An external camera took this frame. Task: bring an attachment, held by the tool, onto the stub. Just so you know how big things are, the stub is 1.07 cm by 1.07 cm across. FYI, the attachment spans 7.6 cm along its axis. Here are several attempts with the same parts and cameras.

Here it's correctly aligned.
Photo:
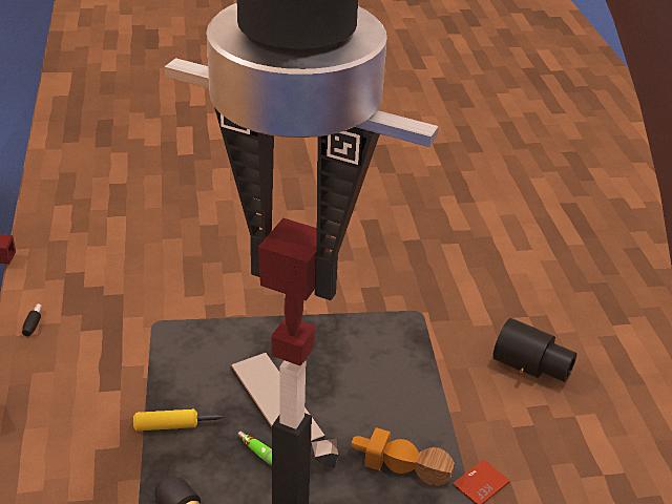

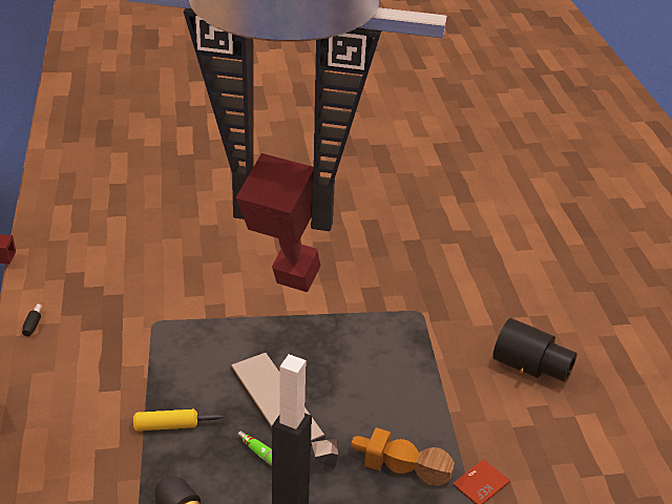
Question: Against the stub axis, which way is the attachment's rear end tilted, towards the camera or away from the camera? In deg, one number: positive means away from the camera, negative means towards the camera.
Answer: -18

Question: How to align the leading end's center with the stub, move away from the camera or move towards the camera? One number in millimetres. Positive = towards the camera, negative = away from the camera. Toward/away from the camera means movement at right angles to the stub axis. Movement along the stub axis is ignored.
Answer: 4.3

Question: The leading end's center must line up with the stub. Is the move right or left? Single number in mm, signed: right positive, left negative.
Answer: -2.1
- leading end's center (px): (298, 273)
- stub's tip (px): (293, 363)
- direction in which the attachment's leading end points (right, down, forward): [0.10, 0.56, 0.82]

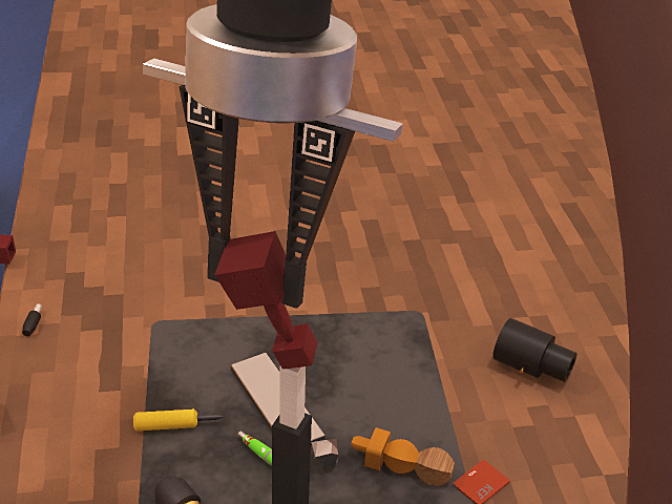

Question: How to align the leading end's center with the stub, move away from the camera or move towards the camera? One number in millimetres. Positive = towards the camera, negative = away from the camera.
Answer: 0.2

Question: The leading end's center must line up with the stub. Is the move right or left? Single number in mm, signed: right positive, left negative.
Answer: -3.8
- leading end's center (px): (300, 355)
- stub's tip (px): (293, 363)
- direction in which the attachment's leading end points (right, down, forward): [0.34, 0.74, 0.58]

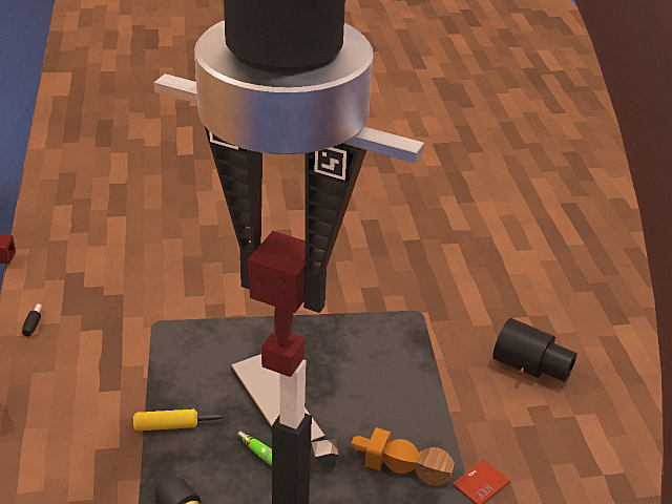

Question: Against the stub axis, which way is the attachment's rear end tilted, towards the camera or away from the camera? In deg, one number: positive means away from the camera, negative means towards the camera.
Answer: 0

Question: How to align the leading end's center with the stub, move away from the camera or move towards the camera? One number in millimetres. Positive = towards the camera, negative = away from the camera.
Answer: -0.5

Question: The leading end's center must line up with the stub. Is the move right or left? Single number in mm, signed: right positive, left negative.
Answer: 5.4
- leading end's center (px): (283, 361)
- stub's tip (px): (293, 363)
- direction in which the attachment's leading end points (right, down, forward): [-0.04, 0.79, 0.62]

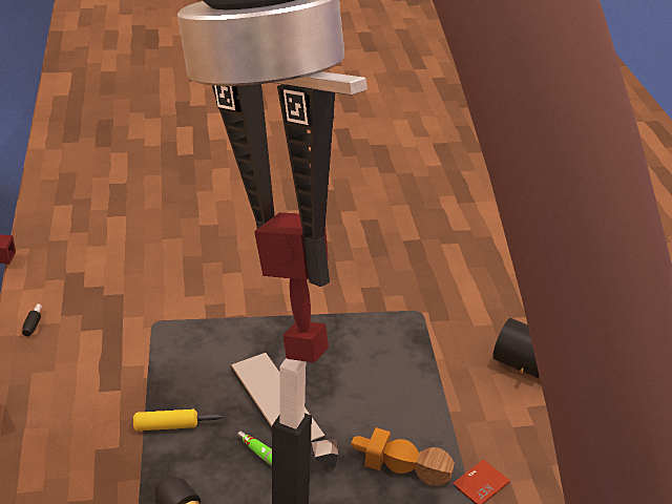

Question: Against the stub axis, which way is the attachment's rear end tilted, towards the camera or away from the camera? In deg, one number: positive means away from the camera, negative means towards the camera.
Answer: 16

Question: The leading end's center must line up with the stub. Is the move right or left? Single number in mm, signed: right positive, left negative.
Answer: -7.9
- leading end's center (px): (307, 353)
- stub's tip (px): (293, 363)
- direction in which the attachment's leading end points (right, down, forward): [0.11, 0.92, 0.38]
